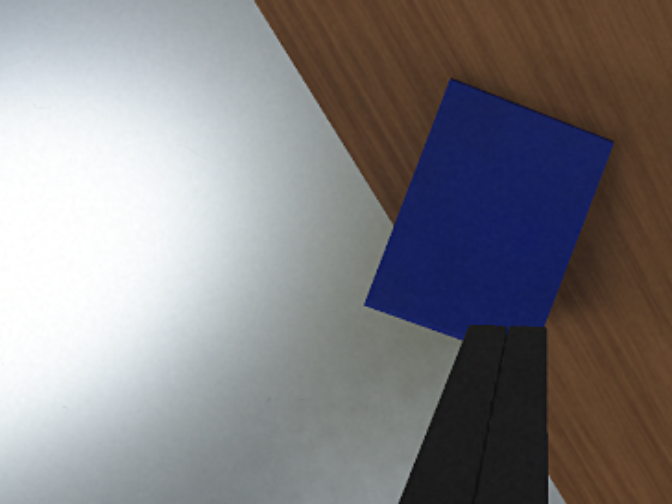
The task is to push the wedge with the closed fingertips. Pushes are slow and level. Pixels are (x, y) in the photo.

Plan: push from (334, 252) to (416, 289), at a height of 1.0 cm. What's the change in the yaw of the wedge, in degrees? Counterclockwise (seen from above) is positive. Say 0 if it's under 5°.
20
